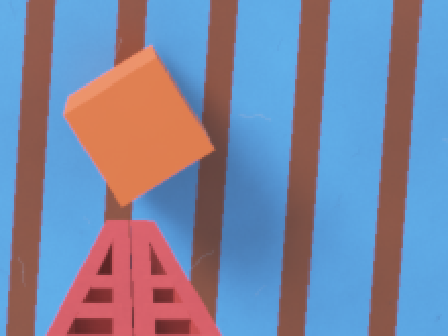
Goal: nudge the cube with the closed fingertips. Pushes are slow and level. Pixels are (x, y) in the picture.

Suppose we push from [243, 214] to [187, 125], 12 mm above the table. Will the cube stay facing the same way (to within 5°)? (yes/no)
no
